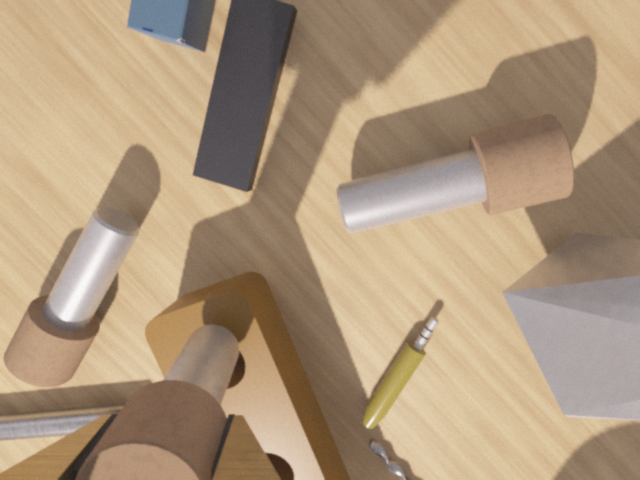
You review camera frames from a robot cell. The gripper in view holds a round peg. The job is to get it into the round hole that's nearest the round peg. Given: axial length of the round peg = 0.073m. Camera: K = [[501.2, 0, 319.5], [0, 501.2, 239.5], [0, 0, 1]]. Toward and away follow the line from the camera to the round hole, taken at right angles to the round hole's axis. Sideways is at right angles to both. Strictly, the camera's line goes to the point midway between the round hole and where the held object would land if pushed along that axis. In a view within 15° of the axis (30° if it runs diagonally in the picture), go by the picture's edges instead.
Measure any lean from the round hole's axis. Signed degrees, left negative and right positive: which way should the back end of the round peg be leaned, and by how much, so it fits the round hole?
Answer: -6.7°
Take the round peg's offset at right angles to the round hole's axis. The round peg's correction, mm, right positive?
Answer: 5.5 mm
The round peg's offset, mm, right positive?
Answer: -5.5 mm
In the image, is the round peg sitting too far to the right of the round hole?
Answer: No
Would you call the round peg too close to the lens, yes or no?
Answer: Yes
